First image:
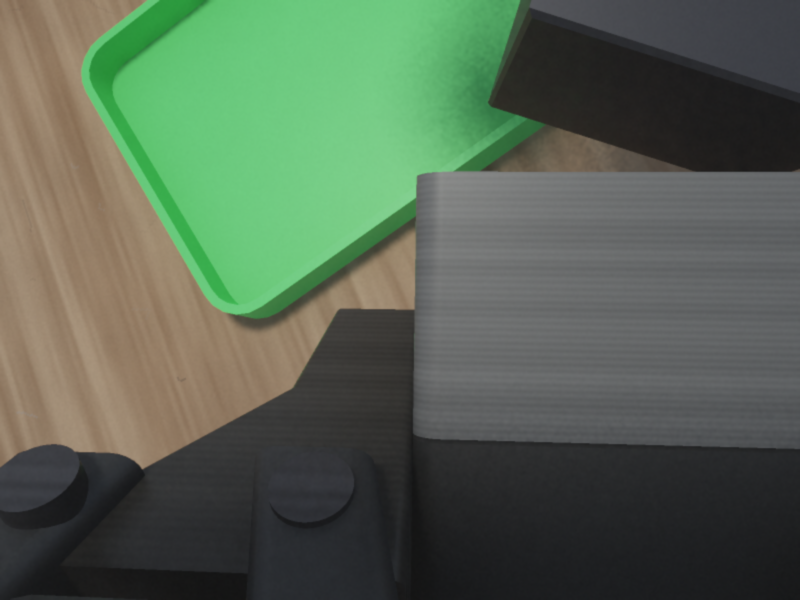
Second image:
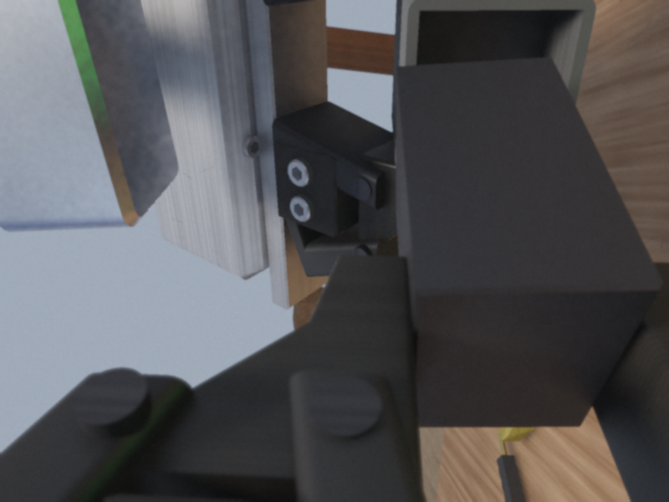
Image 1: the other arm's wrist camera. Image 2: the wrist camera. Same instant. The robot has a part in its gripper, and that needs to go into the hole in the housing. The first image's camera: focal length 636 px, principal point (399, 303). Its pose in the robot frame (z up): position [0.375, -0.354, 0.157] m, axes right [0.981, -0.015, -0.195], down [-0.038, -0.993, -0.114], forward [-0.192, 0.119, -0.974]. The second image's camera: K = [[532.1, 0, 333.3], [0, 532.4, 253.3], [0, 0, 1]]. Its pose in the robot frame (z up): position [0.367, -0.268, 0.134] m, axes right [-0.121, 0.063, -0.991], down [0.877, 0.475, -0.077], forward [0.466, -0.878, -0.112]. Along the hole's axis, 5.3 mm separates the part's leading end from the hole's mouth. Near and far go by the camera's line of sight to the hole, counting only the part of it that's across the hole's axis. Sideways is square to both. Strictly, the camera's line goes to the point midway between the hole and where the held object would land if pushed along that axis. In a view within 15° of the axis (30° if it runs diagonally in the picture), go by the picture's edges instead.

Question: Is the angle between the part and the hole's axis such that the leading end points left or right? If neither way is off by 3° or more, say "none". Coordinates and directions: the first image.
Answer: Left

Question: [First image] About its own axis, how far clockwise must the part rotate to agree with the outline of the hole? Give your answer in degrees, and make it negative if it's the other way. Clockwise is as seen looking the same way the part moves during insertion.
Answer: 3

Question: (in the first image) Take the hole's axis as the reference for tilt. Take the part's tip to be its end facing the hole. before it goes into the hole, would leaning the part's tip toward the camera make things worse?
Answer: yes

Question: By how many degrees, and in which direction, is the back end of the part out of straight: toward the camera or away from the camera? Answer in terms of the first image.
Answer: 6°, away from the camera

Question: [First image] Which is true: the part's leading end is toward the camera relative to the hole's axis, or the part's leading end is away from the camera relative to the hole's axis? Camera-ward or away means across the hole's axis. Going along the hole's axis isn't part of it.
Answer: Toward

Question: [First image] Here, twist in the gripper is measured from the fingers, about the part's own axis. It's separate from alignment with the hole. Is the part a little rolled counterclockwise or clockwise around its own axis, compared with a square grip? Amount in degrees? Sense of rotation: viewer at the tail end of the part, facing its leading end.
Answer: 3° counterclockwise
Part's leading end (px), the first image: (658, 118)
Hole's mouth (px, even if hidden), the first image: (606, 200)
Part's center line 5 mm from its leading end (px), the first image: (679, 51)
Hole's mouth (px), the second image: (487, 112)
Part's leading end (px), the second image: (463, 143)
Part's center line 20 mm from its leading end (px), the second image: (487, 254)
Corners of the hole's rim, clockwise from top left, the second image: (419, 10), (584, 9), (545, 199), (407, 197)
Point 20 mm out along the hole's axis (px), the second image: (521, 165)
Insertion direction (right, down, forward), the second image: [0.07, -0.51, 0.86]
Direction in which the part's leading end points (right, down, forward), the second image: [0.04, -0.74, 0.68]
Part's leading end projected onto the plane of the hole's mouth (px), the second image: (457, 130)
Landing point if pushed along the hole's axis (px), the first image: (656, 193)
